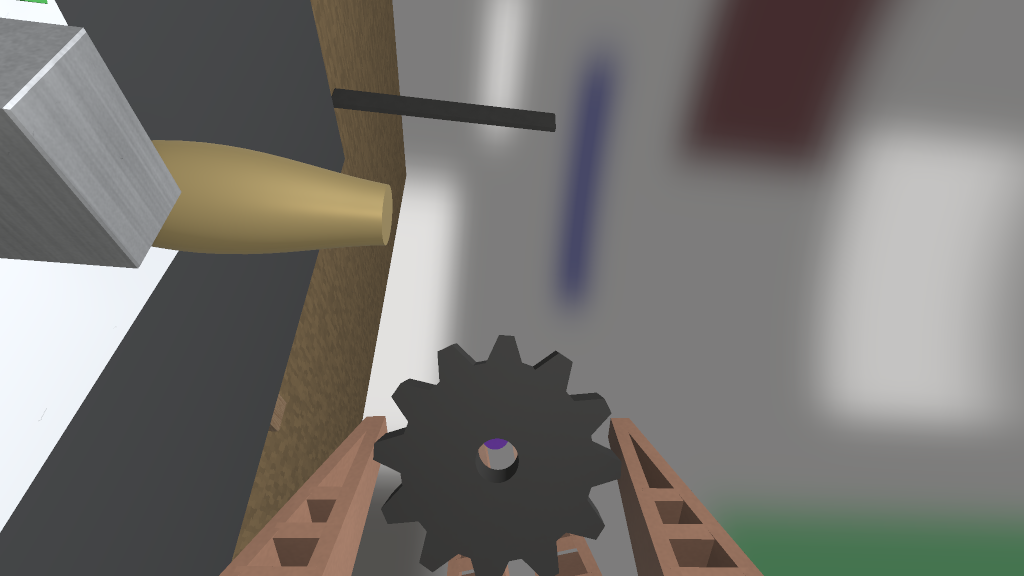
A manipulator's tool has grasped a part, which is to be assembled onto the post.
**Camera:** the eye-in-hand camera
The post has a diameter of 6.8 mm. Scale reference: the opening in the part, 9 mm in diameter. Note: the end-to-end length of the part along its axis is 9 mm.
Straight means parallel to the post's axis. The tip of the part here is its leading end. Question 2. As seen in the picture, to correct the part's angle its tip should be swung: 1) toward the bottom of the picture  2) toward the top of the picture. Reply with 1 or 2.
1

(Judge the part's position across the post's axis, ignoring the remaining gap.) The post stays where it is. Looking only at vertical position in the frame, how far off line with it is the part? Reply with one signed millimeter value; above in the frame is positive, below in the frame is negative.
-3 mm

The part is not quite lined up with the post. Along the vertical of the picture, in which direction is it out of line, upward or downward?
Downward
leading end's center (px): [498, 449]
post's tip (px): [495, 434]
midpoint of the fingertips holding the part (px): [498, 426]
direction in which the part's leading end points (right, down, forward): [0.00, 0.08, 1.00]
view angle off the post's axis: 9 degrees
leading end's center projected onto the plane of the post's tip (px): [498, 446]
